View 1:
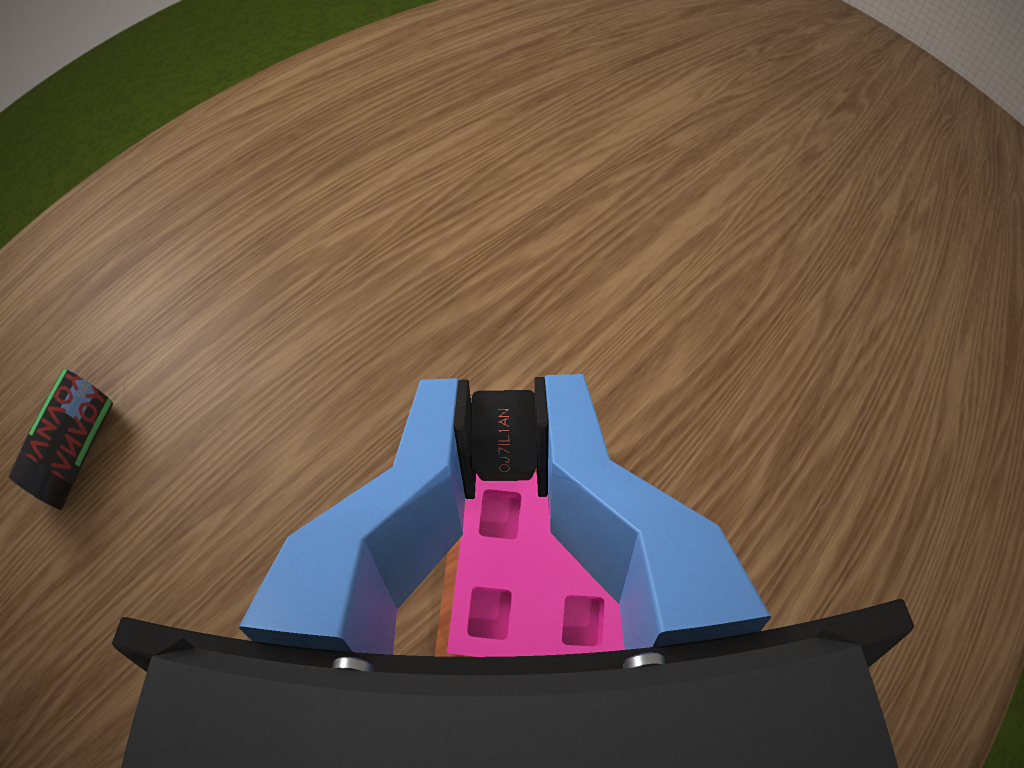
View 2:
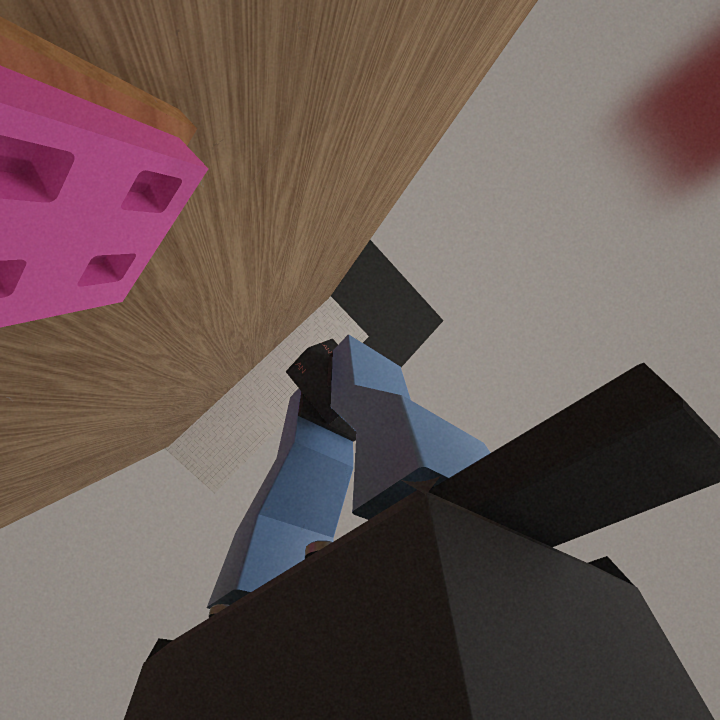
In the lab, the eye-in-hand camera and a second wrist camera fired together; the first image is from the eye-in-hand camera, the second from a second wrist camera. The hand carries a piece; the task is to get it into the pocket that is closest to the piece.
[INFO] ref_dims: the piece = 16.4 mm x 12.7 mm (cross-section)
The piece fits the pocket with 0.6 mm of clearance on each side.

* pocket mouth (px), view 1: (500,514)
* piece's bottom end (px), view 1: (505,446)
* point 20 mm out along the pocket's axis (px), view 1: (501,498)
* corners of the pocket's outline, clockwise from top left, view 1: (483,488), (522,492), (517,539), (477,535)
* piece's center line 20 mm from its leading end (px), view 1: (504,431)
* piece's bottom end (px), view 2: (310,354)
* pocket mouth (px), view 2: (153,193)
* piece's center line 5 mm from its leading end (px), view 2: (319,366)
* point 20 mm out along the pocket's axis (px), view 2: (202,243)
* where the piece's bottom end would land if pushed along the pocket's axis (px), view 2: (151,193)
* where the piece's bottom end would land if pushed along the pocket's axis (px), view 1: (500,516)
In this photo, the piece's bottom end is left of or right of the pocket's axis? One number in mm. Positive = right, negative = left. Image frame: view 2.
-0.4
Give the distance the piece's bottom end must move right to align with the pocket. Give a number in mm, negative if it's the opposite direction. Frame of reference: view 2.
0.4
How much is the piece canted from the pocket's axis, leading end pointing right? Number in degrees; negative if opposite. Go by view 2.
5
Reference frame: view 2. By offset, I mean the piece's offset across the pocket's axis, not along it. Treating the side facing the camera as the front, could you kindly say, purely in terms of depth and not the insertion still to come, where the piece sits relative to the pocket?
In front of it
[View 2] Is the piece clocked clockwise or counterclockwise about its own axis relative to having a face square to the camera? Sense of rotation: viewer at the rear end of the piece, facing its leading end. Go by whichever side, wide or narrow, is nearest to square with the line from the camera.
counterclockwise
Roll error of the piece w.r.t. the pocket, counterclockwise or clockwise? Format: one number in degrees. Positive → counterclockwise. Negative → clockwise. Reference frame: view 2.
7
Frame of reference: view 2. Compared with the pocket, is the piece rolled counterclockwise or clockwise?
counterclockwise
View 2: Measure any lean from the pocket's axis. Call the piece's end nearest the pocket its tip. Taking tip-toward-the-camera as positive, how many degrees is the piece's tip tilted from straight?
-12 degrees
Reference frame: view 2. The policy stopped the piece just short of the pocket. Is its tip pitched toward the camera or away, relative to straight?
Its tip is pitched away from the camera.
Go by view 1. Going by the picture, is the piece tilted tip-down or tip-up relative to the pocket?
tip-up
